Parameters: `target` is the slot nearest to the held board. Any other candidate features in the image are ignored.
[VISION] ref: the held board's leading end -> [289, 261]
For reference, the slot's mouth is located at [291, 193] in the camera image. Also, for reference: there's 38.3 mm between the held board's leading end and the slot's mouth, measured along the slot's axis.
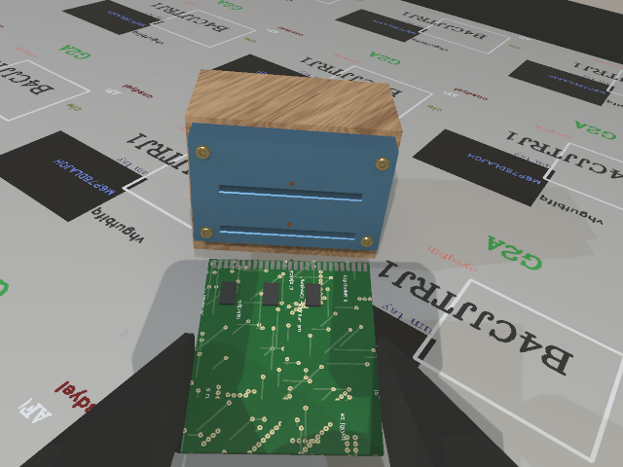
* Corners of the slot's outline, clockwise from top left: [219, 185], [362, 194], [361, 200], [219, 191]
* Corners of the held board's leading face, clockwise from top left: [211, 258], [367, 262], [366, 264], [211, 261]

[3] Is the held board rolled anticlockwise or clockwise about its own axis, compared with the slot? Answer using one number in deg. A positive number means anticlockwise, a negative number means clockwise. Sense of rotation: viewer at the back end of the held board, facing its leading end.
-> 3

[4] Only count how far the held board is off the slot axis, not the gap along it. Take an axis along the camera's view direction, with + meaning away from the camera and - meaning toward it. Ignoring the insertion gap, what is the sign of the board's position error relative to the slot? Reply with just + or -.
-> +

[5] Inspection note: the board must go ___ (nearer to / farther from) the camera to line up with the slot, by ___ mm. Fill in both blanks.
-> Nearer to, 2 mm

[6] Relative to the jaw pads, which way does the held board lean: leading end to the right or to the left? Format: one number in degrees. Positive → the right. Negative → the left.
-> 0
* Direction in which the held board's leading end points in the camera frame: [0.00, -0.78, 0.62]
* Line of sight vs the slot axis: 36°
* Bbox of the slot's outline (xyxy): [219, 185, 362, 200]
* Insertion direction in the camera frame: [-0.02, -0.64, 0.77]

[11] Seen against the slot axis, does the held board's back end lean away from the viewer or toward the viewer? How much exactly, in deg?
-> 12° away

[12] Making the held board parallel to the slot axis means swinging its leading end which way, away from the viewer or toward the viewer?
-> Away
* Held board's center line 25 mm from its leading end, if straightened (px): [288, 315]

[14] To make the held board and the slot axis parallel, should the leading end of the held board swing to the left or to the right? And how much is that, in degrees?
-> 1° left
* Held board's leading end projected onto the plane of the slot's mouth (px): [290, 197]
